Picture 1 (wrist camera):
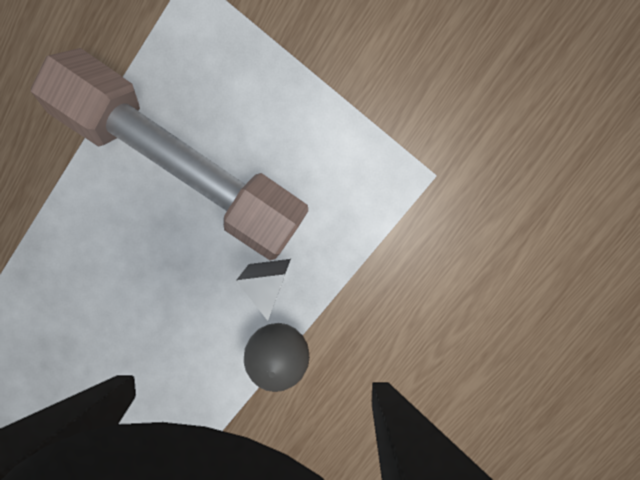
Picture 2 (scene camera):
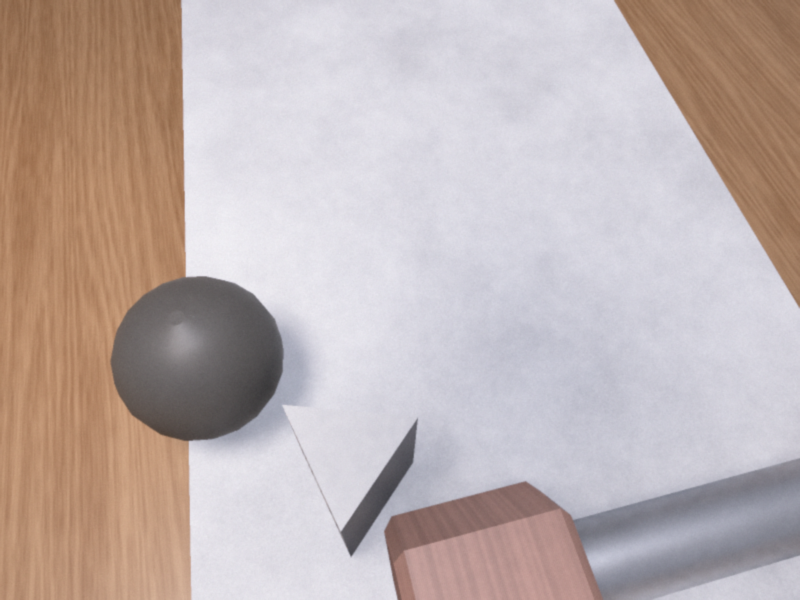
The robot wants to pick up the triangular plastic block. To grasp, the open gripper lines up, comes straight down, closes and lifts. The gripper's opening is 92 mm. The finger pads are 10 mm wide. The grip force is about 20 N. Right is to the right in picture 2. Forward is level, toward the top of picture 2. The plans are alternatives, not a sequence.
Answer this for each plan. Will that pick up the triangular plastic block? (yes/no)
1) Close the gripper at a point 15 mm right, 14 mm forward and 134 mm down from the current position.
yes
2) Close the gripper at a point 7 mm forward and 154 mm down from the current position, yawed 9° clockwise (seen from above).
yes
